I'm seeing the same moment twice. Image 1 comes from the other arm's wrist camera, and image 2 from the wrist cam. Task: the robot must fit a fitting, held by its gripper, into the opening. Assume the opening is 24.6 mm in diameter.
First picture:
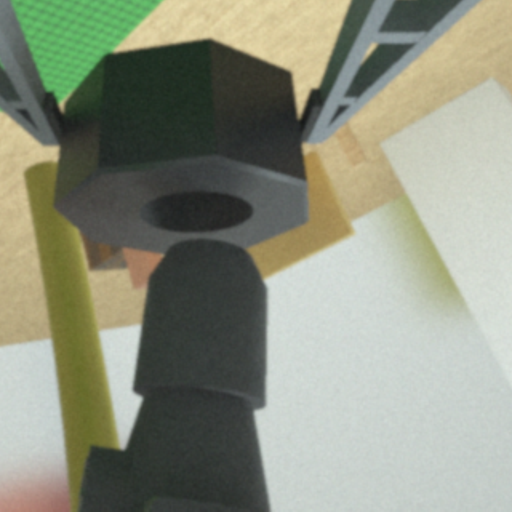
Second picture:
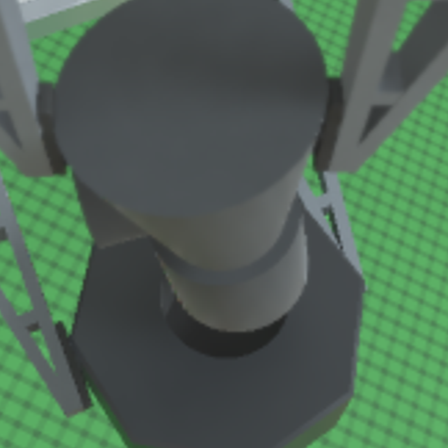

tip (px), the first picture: [209, 257]
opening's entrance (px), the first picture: [196, 213]
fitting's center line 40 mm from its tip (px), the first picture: [191, 482]
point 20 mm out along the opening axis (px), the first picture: [199, 309]
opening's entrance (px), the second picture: [224, 293]
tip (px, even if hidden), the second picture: [242, 278]
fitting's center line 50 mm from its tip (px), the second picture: [201, 139]
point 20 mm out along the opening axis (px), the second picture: [227, 255]
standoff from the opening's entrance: 9.1 mm
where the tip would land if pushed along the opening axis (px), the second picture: [240, 295]
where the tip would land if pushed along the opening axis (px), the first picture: [208, 215]

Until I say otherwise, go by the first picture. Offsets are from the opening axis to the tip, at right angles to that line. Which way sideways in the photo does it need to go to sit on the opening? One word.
left

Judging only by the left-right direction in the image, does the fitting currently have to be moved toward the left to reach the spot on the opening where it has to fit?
Yes

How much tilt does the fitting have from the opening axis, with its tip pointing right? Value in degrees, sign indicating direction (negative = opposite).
7

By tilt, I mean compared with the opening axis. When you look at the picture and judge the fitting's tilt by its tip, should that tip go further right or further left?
The tip should go further left.

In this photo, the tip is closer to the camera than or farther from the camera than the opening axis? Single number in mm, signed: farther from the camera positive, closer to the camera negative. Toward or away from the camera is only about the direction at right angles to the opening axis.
1.4

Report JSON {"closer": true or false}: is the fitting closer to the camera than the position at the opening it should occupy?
{"closer": false}

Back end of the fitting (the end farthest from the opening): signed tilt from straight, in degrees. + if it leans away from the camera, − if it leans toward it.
-6°

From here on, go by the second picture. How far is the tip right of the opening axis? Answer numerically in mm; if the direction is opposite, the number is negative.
2.9

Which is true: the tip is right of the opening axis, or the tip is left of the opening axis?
right
